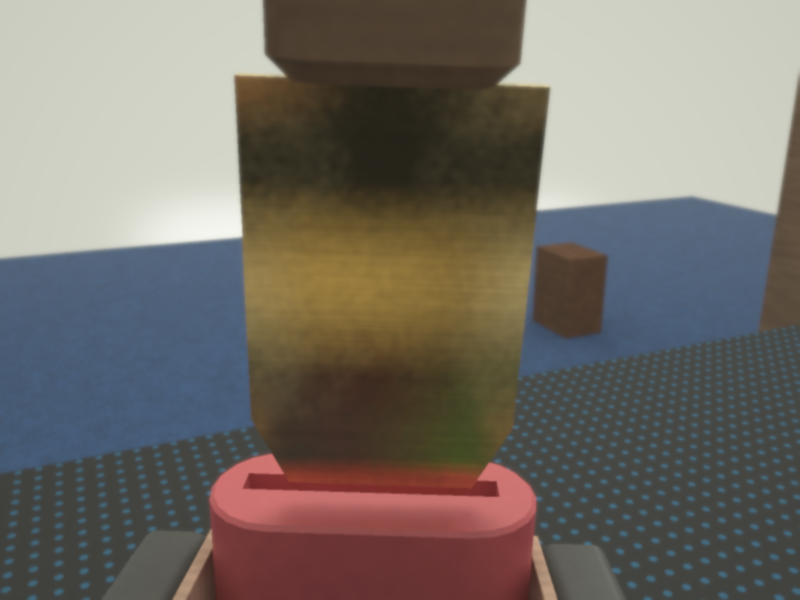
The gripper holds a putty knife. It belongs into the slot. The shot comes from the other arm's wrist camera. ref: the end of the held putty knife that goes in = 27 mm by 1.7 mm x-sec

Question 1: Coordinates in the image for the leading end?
x=380, y=482
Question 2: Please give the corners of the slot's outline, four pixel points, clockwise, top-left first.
x=248, y=473, x=496, y=481, x=499, y=497, x=242, y=488
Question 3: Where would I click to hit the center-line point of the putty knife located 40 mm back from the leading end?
x=391, y=104
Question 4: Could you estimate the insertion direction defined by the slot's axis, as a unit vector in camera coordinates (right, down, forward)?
[-0.02, 0.95, 0.31]
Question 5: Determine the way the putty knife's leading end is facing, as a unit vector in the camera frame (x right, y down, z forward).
[-0.04, 0.92, 0.39]
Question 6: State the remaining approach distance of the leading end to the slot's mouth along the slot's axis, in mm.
2 mm
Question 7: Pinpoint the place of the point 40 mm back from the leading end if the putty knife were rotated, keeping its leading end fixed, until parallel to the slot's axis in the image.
x=386, y=100
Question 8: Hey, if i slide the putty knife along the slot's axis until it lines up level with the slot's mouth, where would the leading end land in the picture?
x=380, y=501
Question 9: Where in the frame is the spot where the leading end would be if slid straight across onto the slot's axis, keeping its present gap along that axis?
x=371, y=466
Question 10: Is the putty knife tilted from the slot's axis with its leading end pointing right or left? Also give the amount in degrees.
left, 1°
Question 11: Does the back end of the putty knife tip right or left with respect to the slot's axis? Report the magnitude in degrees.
right, 1°
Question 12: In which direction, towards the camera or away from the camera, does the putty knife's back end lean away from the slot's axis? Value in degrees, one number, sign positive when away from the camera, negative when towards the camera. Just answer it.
-5
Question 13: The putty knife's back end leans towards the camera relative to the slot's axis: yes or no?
yes
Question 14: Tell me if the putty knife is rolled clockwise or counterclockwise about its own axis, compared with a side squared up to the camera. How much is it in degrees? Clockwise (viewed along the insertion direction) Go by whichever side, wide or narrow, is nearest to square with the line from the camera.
clockwise, 1°
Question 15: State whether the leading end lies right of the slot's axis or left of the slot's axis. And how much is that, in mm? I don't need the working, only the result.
right, 1 mm
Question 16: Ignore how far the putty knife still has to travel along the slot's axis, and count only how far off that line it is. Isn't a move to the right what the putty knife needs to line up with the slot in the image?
No
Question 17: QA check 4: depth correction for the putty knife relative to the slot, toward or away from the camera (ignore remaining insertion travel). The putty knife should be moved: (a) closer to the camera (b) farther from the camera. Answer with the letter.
b
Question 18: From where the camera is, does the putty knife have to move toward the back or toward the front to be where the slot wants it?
back
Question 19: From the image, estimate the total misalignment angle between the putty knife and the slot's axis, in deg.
5°
